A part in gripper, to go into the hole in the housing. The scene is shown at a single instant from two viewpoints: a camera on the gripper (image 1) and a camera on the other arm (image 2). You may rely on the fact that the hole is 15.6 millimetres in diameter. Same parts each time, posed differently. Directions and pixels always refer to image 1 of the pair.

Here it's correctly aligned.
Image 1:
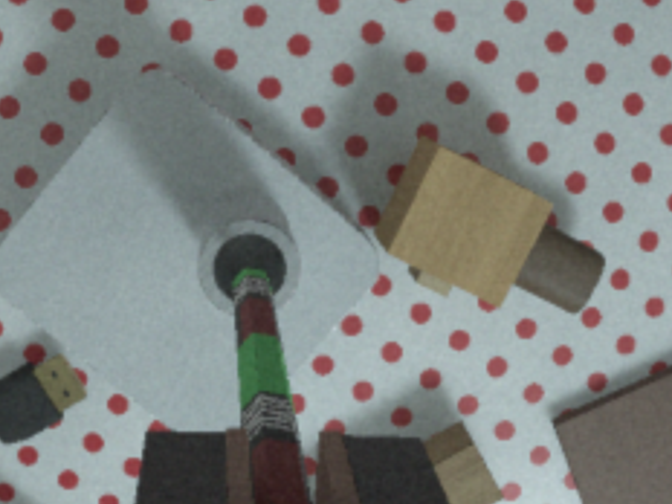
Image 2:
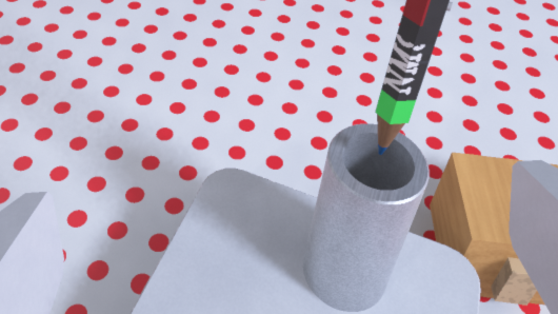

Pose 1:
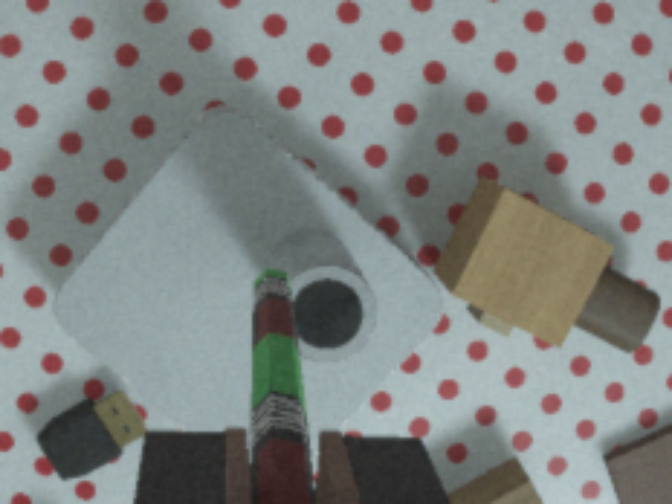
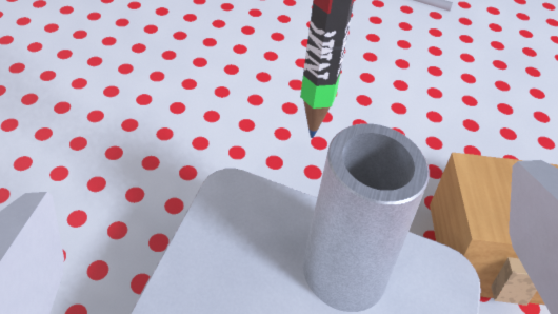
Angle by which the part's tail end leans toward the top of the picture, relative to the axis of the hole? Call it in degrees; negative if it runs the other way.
-0.5

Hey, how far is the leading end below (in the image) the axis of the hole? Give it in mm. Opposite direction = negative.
-9
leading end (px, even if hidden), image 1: (271, 272)
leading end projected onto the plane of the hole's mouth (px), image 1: (271, 271)
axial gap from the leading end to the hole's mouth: 1 mm

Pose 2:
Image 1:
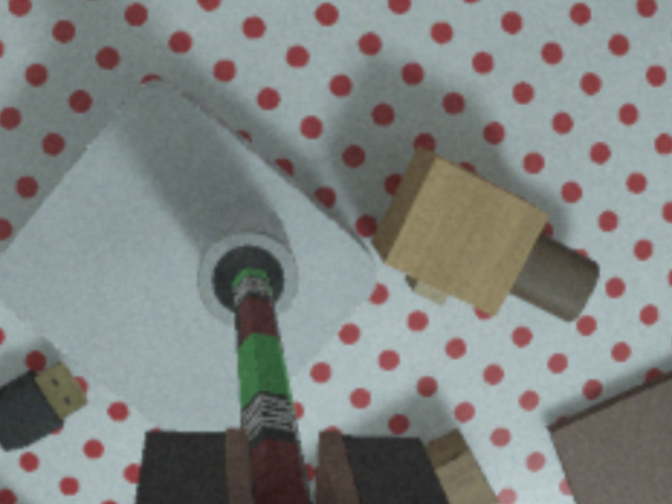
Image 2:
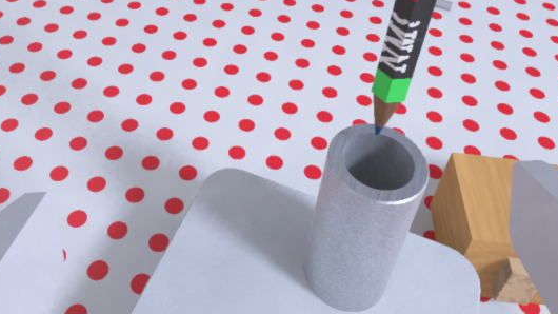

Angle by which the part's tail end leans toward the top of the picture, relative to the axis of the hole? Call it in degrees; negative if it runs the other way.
0.0

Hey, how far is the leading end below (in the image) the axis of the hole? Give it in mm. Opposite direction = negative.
-3
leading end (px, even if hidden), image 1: (249, 271)
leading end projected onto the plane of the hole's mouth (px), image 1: (249, 266)
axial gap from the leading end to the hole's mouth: 5 mm

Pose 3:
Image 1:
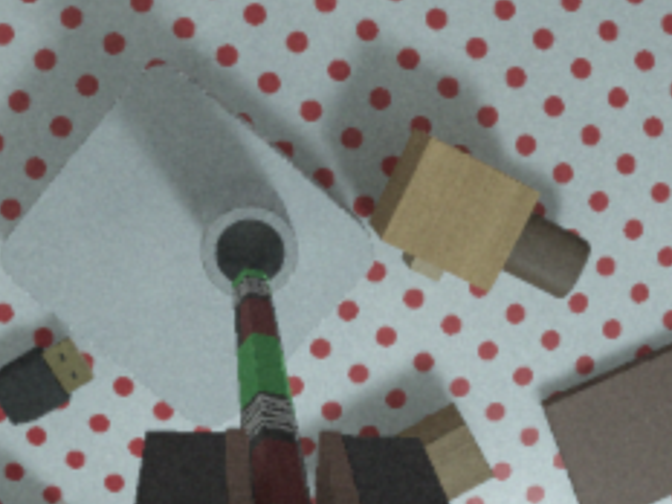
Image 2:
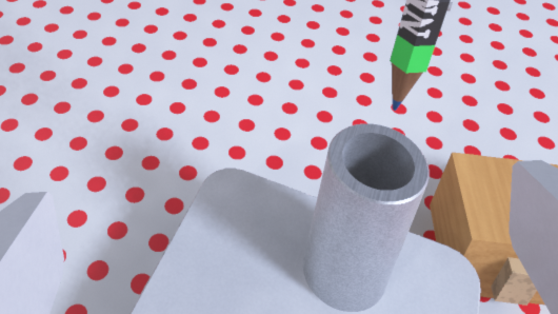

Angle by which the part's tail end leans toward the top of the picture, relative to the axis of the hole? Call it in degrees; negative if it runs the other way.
0.0

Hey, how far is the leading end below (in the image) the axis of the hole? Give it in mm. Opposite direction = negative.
1
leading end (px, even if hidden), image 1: (249, 272)
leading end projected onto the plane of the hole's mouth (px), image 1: (247, 256)
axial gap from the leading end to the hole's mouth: 17 mm

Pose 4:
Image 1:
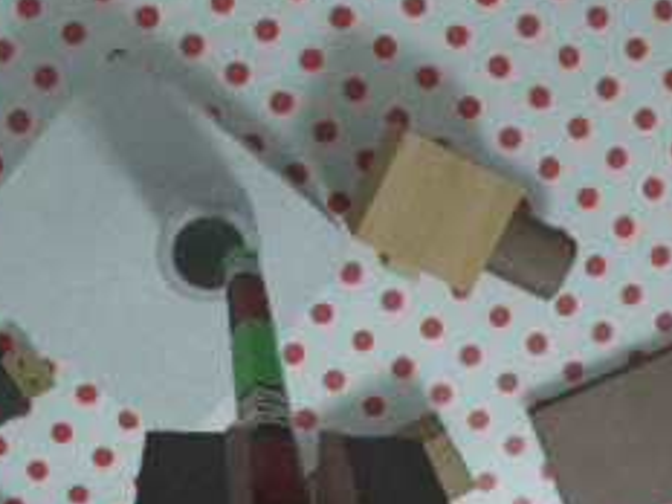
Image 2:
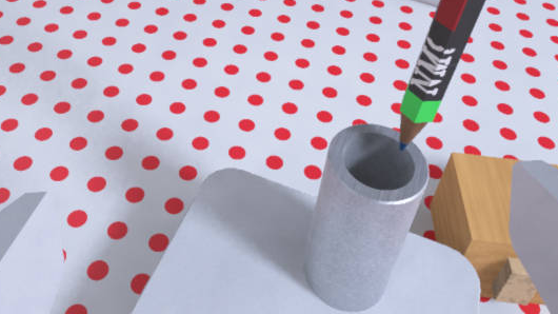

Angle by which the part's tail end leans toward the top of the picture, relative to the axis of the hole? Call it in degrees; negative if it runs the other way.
-2.4

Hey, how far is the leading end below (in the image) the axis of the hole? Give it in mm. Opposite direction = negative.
-1
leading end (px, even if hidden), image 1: (240, 247)
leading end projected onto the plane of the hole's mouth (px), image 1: (240, 247)
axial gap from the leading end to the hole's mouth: 0 mm

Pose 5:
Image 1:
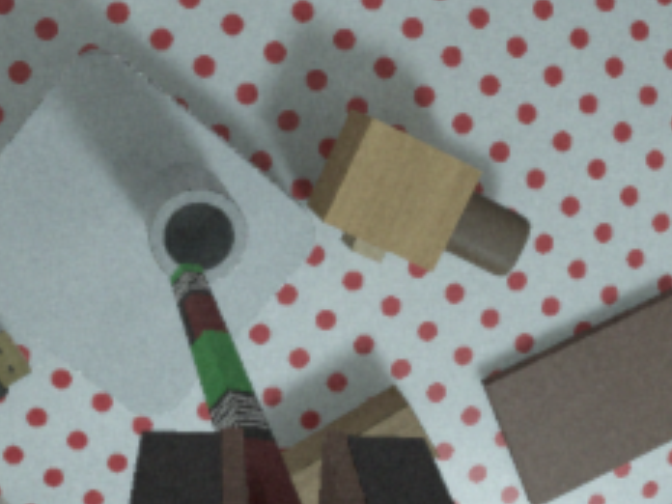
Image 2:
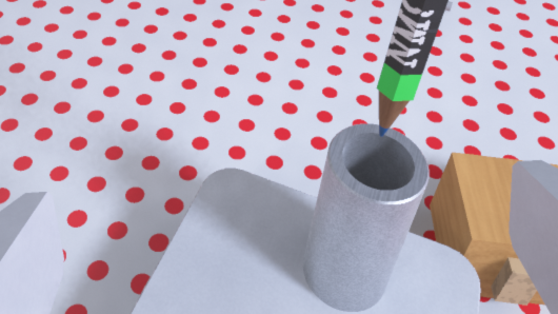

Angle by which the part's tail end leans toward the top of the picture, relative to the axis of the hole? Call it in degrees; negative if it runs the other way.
-0.3

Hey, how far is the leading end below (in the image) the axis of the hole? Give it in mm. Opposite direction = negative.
4
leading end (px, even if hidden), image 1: (183, 266)
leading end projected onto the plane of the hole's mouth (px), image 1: (179, 253)
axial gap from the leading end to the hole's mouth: 13 mm
